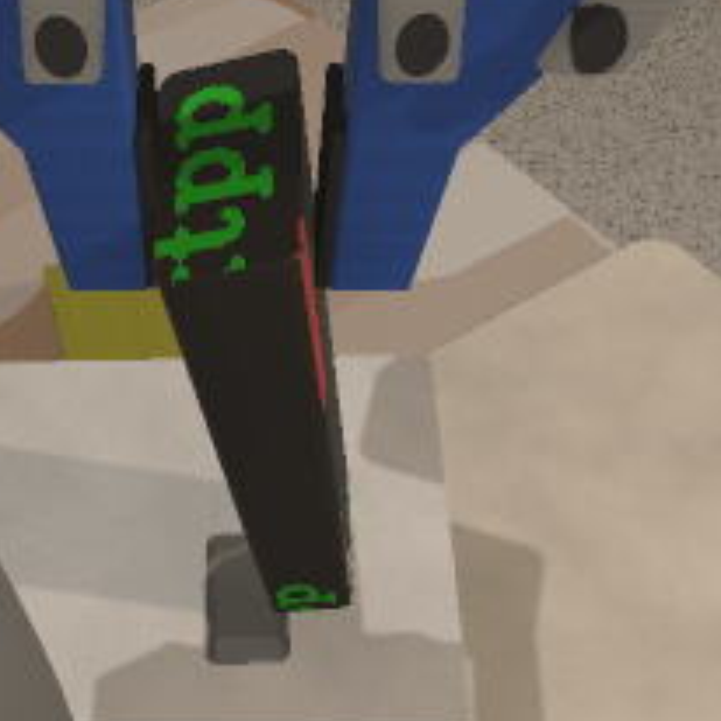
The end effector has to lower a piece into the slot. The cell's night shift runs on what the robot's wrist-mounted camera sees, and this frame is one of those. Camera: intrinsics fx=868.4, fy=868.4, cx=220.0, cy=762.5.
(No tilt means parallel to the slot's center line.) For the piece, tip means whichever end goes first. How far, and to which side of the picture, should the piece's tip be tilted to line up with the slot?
10° to the left

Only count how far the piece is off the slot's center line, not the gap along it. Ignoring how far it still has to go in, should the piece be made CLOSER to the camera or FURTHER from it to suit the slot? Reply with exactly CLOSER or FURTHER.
CLOSER

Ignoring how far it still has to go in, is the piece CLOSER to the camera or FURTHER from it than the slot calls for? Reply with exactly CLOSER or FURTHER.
FURTHER

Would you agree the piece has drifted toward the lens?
No

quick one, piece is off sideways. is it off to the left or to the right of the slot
to the right

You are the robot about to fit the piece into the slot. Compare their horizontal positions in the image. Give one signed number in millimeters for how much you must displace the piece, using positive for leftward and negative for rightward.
+12 mm

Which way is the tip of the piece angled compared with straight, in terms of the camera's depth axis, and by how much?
Away from the camera, 7°

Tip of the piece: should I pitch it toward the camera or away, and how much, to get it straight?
Toward, 7°

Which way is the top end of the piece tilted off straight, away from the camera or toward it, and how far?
Toward the camera, 7 degrees
